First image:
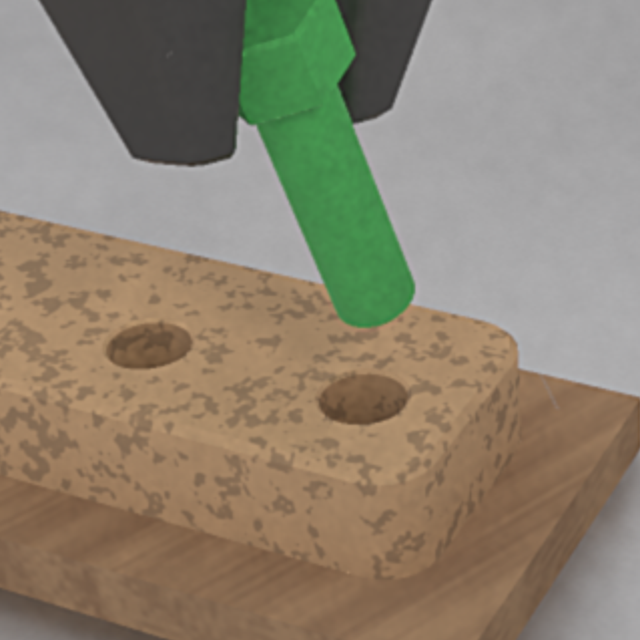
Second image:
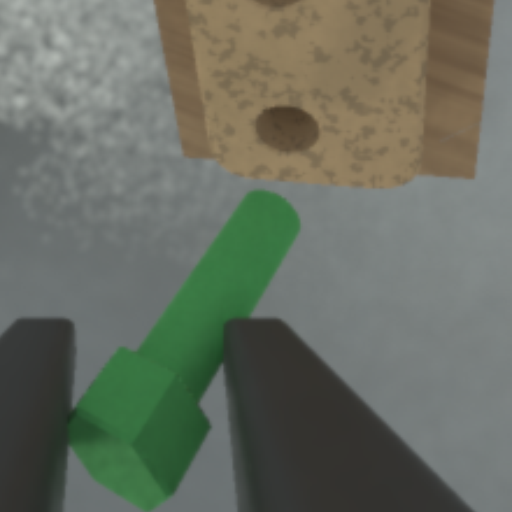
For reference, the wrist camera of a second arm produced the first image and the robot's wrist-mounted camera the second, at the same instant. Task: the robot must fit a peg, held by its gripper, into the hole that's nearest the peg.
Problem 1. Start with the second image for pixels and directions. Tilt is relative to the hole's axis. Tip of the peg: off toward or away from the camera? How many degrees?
Away, 3.6°
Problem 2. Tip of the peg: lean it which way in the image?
Left
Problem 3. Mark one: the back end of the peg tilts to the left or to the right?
left
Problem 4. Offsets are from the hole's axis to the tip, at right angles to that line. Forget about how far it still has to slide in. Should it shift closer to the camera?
Yes
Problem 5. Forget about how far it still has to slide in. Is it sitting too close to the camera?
No
